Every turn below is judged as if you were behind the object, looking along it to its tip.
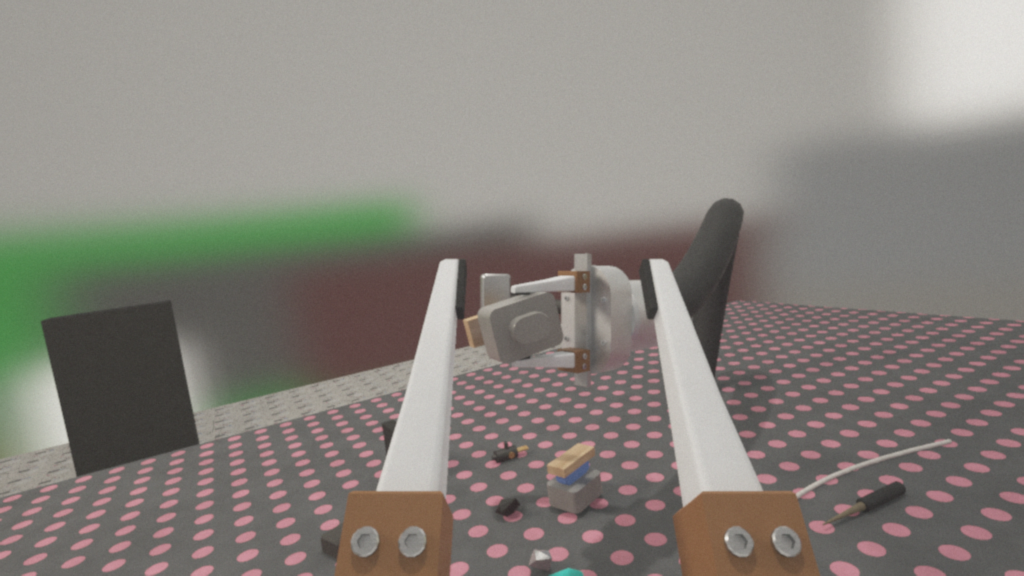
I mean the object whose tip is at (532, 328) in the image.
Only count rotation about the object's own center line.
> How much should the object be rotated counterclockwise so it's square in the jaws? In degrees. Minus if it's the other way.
15

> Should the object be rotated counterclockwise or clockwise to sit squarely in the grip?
counterclockwise
